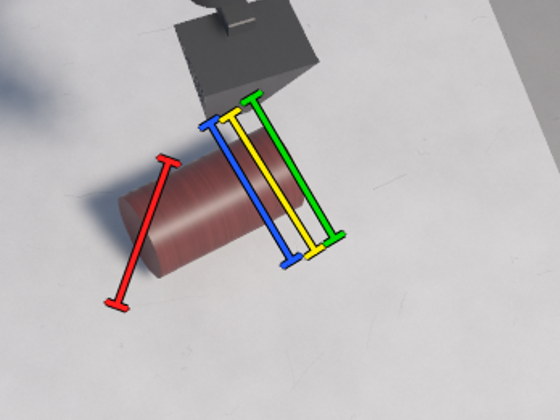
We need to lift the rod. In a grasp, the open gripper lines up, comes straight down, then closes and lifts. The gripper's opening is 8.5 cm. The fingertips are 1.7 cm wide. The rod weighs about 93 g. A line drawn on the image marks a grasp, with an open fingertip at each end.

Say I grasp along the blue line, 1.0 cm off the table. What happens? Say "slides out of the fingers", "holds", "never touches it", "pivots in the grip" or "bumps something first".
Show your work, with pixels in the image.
Open fingertips: (209, 122) and (291, 260)
Way in: clear.
The fingers overlap it by 3.1 cm from their tips.
Width at the pads: 4.2 cm
Once gripped, the pads press on it about 5° from head-on.
Weight: about 93 g
Center of mass: (211, 202), 2.3 cm horizontally from the middle of where it's gripped
The pads can hold that.
Answer: holds
